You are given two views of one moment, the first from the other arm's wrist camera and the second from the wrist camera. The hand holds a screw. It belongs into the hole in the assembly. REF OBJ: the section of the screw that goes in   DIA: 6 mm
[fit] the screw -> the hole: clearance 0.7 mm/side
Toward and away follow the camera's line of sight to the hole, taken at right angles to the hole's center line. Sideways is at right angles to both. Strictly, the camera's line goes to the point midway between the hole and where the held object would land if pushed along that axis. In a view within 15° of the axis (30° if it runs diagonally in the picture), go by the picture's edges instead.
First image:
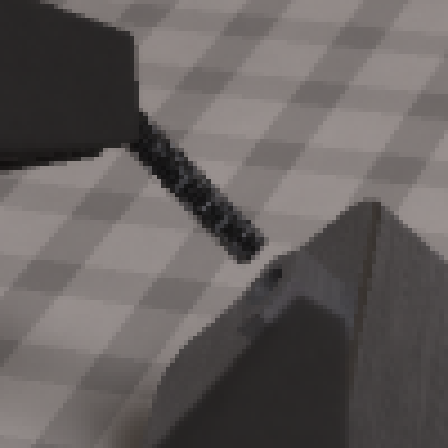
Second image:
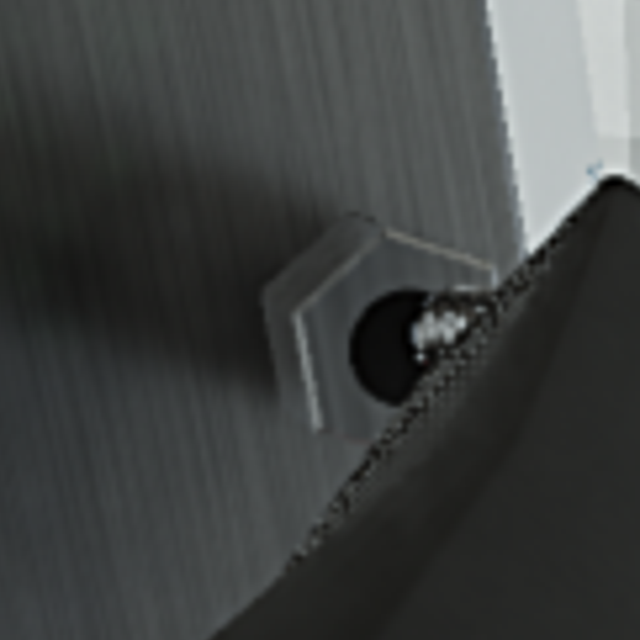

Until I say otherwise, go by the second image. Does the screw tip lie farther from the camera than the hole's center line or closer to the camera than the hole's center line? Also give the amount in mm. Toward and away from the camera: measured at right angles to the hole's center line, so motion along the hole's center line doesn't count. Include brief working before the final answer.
The second image: tip at [460, 333], hole at [406, 348]
The first image: tip at [254, 253], hole at [265, 285]
Let g be the gap along the axis, d the offset away from the second image's camera, and s the offset downward in the second image
s ≈ -2.4 mm
In the second image it looks 2.3 mm out along the axis: 0.33 g + 0.95 d + 0.02 s = 2.3
In the first image it looks 4.3 mm out along the axis: 0.95 g - 0.28 d - 0.1 s = 4.3
Solving: g = 4.5 mm, d = 0.9 mm
=> Farther, 0.9 mm
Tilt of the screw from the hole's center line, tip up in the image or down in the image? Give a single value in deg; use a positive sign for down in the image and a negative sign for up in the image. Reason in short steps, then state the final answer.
Tip at [460, 333]
10 mm back along its center line: [515, 342]
If it were straight, that would be at [512, 361]
The difference has a component of 18.5 px up in the image
At about 17.56 px/mm, that's 18.5 / 17.56 = 1.1 mm
Its back end leans asin(1.1 / 10) = 6° that way, so its tip points down in the image
=> 6
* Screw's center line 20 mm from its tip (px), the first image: [157, 153]
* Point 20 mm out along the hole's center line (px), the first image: [163, 198]
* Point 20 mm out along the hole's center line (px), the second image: [509, 408]
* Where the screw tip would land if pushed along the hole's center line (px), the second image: [438, 321]
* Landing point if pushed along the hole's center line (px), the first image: [277, 272]
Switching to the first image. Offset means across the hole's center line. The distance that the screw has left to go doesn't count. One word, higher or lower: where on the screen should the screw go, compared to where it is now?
lower
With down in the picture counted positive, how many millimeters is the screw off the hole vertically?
-2.6 mm
